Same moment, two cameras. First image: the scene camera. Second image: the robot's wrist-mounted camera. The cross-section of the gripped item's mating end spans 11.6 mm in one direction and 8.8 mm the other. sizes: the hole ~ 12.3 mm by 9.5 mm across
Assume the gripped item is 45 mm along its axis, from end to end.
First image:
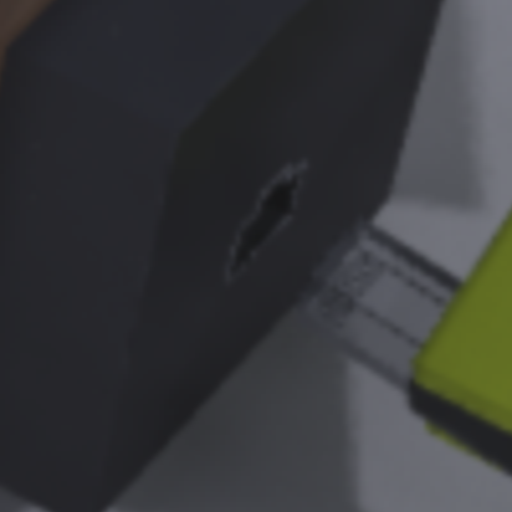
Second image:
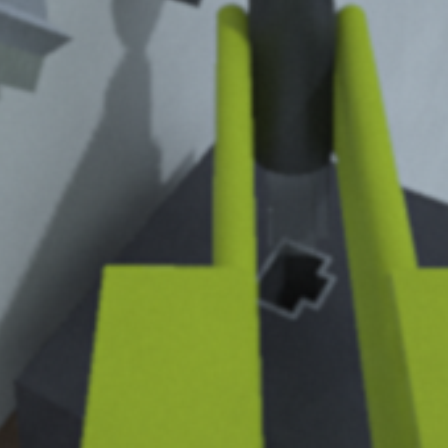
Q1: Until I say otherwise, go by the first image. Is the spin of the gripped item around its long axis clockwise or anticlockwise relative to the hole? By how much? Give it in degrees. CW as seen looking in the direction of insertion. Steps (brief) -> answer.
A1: Across its tip, its midline runs from (293,312) to (361,225)
Matched to the hole, that would run from (296,299) to (359,239)
So it's rolled about 29° anticlockwise
=> anticlockwise, 29°
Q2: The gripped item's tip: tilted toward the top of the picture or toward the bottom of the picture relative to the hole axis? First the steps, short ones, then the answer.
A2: Tip at (327,269)
10 mm back along its center line: (407,320)
If it were straight, that would be at (411,313)
The difference has a component of 8.7 px toward the bottom of the picture
At about 9.79 px/mm, that's 8.7 / 9.79 = 0.9 mm
Its rear end leans asin(0.9 / 10) = 5° that way, so its tip points toward the top of the picture
=> up
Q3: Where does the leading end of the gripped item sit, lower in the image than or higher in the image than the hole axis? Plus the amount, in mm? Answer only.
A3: lower, 1.2 mm
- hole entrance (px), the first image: (264,223)
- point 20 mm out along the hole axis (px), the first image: (431,310)
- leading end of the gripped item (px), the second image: (291,229)
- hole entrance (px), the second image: (288,277)
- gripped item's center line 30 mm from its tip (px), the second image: (291,56)
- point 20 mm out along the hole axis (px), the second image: (293,175)
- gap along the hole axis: 8.5 mm
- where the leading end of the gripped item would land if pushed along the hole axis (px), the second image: (289,270)
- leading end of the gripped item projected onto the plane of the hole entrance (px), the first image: (257,232)
